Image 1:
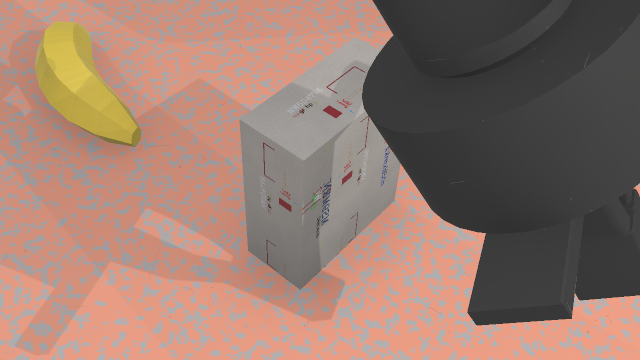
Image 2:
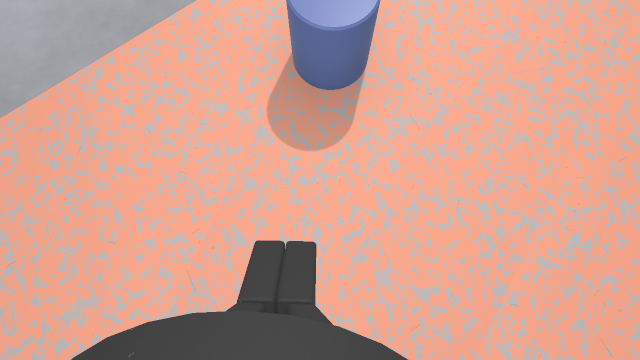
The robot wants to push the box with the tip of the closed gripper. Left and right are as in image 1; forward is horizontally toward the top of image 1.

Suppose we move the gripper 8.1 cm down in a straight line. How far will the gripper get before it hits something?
All the way
